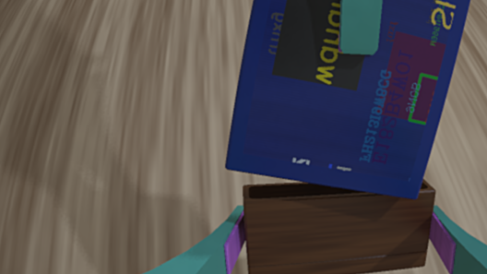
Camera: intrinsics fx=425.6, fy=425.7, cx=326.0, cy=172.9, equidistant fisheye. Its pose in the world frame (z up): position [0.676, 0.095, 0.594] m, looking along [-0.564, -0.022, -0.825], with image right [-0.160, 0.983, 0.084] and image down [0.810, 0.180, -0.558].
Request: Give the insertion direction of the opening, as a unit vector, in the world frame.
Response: [0.56, 0.14, -0.82]

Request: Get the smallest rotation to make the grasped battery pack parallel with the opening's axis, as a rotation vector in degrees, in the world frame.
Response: [9, 3, 6]

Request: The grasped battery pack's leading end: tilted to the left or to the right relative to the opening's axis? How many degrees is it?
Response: 11° left

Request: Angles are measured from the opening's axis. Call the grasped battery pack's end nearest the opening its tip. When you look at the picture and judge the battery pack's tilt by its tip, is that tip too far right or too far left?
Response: The tip is too far left.

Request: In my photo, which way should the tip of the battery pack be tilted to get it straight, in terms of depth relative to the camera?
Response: Away from the camera

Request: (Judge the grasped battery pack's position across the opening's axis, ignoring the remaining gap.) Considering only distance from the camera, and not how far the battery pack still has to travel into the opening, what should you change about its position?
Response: Move it farther from the camera

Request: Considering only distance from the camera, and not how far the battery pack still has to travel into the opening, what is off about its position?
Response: It is too close to the camera

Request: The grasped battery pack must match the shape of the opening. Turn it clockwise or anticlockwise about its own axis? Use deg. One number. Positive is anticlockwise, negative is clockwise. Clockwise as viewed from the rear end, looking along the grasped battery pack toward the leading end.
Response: +5

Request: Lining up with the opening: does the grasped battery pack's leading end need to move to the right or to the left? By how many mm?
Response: 4.8 mm right

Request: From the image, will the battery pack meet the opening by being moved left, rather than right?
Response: No

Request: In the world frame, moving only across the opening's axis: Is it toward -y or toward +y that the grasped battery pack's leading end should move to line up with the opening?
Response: +y
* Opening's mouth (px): (340, 187)
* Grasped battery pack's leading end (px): (323, 180)
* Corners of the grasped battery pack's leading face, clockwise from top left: (227, 159), (409, 189), (418, 200), (224, 169)
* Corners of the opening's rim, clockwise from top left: (248, 186), (418, 177), (429, 188), (249, 199)
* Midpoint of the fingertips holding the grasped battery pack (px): (353, 49)
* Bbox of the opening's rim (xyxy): [248, 177, 429, 199]
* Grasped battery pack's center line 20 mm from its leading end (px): (339, 107)
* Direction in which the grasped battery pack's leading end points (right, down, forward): [-0.21, 0.92, 0.32]
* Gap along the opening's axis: 5.9 mm
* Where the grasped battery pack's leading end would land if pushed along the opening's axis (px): (322, 200)
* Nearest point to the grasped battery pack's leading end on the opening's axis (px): (340, 168)
